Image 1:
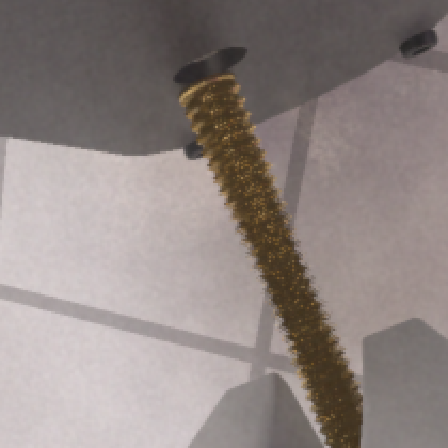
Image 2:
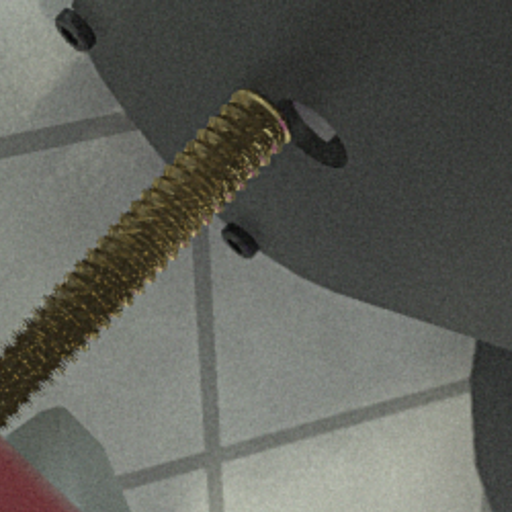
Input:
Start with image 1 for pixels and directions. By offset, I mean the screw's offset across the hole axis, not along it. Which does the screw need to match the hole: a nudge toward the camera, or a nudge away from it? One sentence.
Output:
It needs a nudge toward the camera.
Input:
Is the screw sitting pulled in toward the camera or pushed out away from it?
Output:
Pushed out away from the camera, 4.4 mm.
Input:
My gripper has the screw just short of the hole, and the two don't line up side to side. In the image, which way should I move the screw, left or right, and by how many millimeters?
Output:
Right, 1.0 mm
